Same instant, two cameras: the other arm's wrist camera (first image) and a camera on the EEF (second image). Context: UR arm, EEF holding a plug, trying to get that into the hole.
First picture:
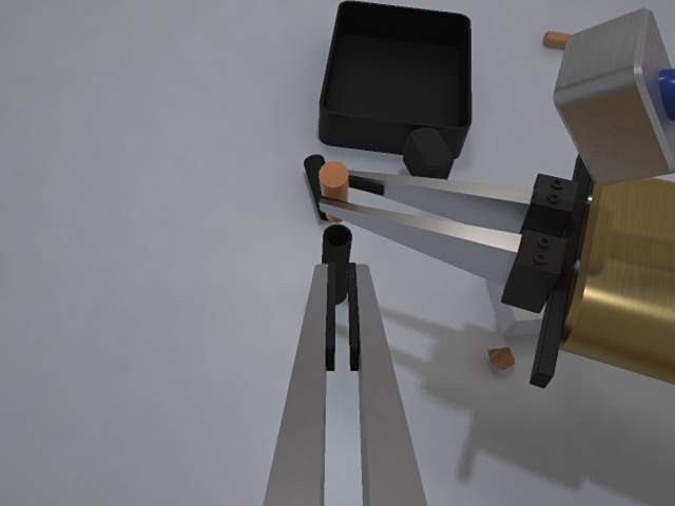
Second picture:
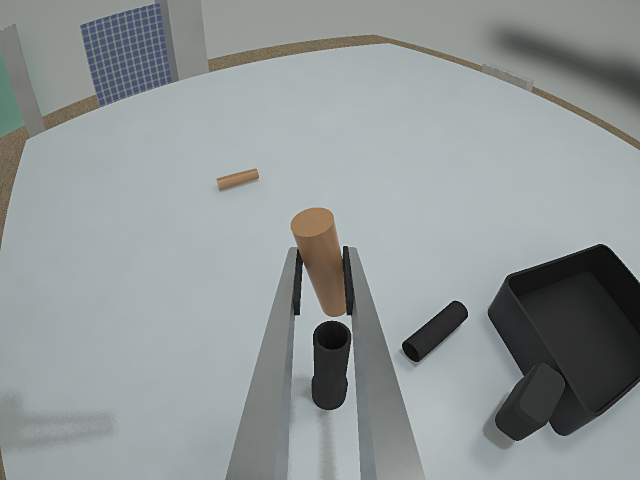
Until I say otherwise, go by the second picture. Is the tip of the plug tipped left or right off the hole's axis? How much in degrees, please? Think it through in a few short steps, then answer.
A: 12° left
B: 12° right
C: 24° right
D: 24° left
Tip at (335, 305)
30 mm back along its center line: (320, 250)
If it were straight, that would be at (338, 249)
The difference has a component of 18.7 px left
At about 3.12 px/mm, that's 18.7 / 3.12 = 6.0 mm
Its top leans asin(6.0 / 30) = 12° that way, so its tip points right
Final answer: B
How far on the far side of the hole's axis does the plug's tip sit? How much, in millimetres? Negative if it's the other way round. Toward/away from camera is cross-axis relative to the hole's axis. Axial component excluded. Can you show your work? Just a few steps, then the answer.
The second picture: tip at (335, 305), hole at (332, 336)
The first picture: tip at (336, 213), hole at (337, 236)
Let g be the gap along the axis, d the offset away from the second picture's camera, and s the offset to the right in the second picture
s ≈ 0.7 mm
In the second picture it looks 12.0 mm out along the axis: 0.52 g + 0.86 d = 12.0
In the first picture it looks -1.6 mm across the axis (right is positive): -0.93 d + 0.37 s = -1.6
Solving: g = 19.8 mm, d = 2.0 mm
Final answer: +2.0
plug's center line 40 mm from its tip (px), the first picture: (333, 176)
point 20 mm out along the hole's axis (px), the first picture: (339, 215)
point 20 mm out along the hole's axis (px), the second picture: (333, 308)
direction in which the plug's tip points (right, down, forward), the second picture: [0.20, 0.72, 0.67]
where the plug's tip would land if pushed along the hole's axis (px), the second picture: (334, 332)
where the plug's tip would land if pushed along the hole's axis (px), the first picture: (334, 233)
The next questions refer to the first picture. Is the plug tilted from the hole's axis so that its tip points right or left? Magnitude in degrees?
right, 4°
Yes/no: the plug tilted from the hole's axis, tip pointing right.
yes
